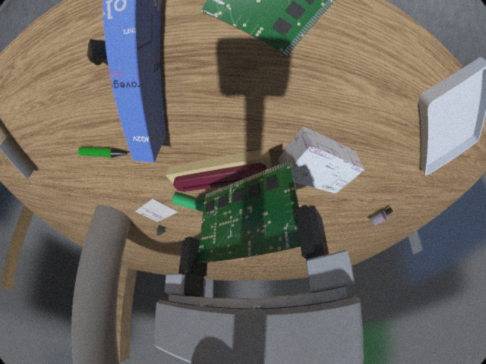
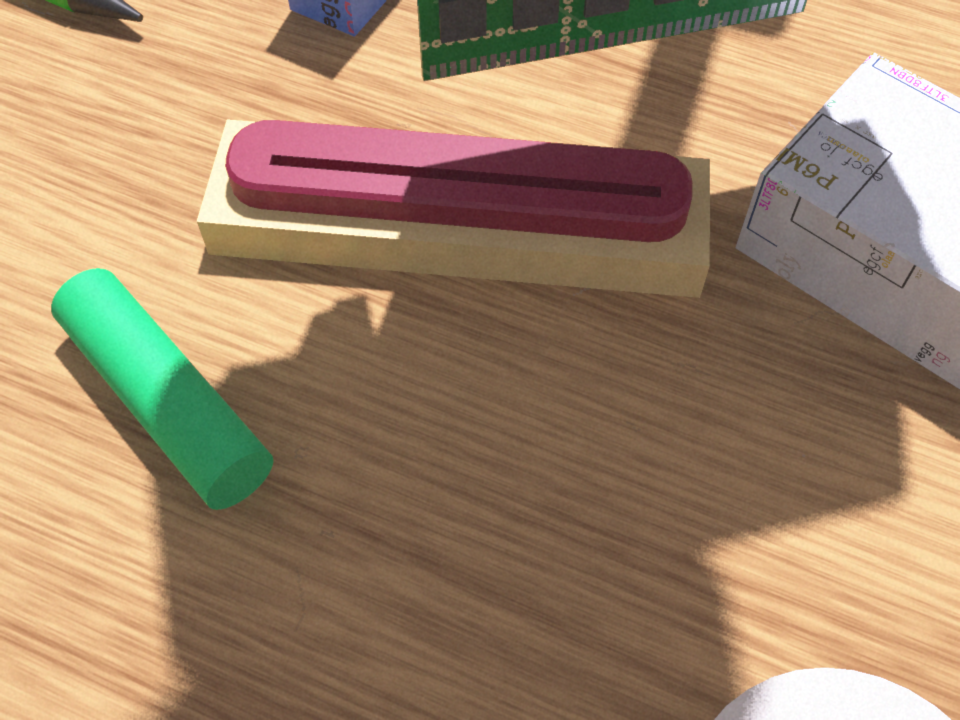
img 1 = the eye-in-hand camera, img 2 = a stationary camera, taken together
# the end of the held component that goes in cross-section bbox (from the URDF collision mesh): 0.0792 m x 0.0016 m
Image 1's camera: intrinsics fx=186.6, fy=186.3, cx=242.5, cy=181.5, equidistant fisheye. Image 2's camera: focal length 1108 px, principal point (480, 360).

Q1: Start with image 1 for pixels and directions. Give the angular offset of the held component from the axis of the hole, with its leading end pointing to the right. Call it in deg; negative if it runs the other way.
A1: 0
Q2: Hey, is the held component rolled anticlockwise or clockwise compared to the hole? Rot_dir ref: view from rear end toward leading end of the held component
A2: Anticlockwise
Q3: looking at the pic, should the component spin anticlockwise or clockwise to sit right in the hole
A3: clockwise
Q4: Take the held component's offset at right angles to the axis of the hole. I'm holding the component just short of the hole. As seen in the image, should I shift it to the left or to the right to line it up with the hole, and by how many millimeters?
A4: To the left, 20.2 mm
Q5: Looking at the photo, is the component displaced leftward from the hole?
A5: No
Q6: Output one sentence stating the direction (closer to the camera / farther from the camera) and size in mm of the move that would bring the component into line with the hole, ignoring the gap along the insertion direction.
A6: Move it 29.7 mm farther from the camera.
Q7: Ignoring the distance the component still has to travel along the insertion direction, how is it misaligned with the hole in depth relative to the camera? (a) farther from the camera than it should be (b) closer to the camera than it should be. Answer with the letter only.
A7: b
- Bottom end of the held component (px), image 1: (243, 179)
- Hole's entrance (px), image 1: (219, 182)
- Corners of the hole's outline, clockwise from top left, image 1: (183, 187), (259, 175), (260, 177), (184, 188)
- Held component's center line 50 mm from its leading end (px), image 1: (243, 240)
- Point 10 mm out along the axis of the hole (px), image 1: (218, 191)
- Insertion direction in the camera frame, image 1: [0.00, -0.80, 0.60]
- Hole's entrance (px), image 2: (463, 175)
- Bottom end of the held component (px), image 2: (616, 44)
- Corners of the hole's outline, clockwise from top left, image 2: (274, 154), (657, 186), (657, 197), (272, 165)
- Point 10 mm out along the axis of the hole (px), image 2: (463, 142)
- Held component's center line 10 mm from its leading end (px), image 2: (621, 4)
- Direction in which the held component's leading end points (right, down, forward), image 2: [0.00, 0.51, 0.86]
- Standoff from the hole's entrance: 17.8 mm
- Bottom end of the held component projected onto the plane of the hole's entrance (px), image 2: (607, 106)
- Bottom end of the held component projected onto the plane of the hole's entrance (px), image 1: (242, 163)
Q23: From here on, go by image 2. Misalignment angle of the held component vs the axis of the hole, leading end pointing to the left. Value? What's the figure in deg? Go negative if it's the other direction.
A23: 0
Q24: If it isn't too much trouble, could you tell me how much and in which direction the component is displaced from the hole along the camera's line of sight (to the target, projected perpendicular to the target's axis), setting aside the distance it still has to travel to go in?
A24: 21.2 mm away from the camera
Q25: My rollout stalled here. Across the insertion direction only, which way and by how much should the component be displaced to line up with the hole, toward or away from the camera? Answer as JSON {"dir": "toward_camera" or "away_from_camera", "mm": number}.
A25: {"dir": "toward_camera", "mm": 21.2}
